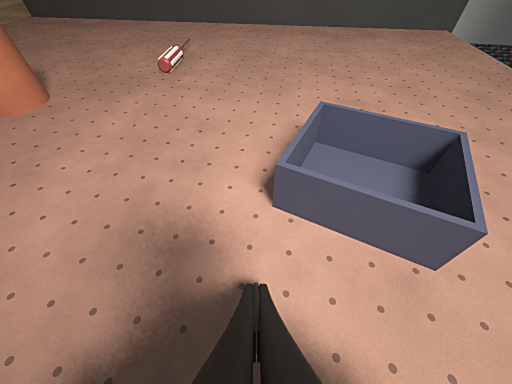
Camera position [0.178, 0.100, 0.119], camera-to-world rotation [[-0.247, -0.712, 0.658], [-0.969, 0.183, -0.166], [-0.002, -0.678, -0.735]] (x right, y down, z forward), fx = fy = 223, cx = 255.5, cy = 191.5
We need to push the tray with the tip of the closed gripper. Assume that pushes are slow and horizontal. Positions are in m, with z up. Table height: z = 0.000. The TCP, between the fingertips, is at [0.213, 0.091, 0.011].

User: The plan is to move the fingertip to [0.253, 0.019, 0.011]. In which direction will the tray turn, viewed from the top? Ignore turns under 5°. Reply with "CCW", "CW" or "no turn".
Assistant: no turn

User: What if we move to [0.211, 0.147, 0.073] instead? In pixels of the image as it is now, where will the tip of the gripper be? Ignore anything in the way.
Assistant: [1, 272]

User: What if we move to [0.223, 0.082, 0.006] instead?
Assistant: [268, 272]
